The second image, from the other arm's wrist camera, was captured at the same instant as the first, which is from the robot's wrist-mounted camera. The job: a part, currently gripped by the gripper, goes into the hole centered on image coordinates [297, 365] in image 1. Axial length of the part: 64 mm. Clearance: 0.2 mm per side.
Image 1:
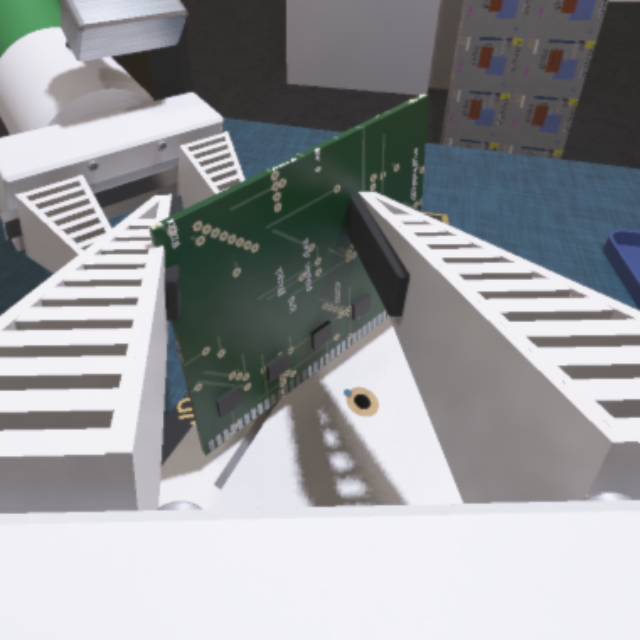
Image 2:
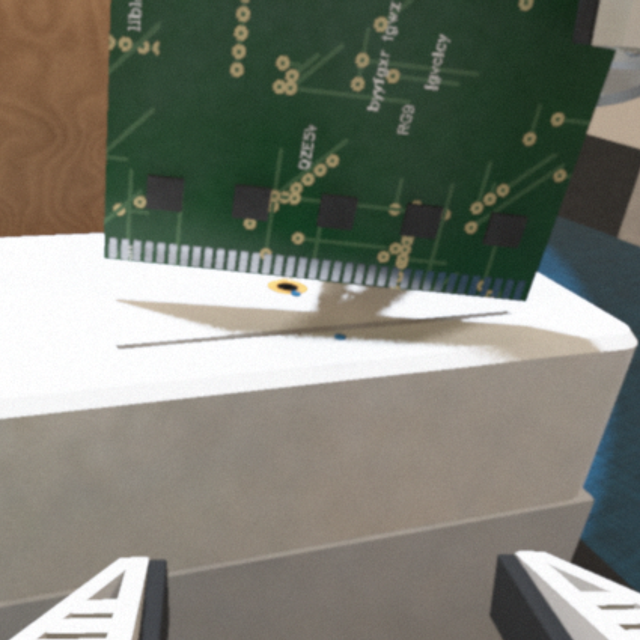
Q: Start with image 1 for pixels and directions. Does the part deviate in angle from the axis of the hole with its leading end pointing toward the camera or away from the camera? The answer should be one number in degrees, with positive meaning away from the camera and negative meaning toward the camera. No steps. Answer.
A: -1
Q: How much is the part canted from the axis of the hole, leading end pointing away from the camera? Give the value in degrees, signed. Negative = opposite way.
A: -1
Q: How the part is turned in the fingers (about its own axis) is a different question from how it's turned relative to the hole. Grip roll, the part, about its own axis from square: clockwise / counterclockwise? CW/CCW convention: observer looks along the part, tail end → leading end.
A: counterclockwise
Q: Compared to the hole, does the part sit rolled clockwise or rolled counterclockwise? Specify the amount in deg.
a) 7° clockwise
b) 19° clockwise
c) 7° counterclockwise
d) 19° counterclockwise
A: b
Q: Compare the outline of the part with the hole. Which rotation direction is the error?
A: Clockwise
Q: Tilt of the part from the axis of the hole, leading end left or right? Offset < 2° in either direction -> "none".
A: right
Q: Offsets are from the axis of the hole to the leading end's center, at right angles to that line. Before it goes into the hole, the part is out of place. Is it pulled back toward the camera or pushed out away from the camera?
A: Pulled back
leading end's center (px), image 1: (321, 364)
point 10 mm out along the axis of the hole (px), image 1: (297, 340)
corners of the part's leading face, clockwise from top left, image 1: (207, 446), (407, 296), (412, 299), (211, 452)
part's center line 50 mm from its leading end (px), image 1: (313, 206)
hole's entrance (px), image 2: (330, 328)
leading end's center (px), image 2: (317, 279)
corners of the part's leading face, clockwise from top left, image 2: (113, 256), (515, 298), (517, 302), (112, 260)
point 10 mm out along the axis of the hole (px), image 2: (338, 272)
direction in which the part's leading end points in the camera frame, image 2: [-0.11, 0.80, 0.59]
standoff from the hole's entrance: 5.9 mm
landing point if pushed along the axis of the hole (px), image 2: (313, 311)
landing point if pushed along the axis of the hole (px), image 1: (321, 379)
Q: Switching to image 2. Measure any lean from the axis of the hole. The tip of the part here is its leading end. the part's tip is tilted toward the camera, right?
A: no
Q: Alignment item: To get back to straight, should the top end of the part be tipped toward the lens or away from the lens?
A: The top end should be tipped 3° away from the lens.
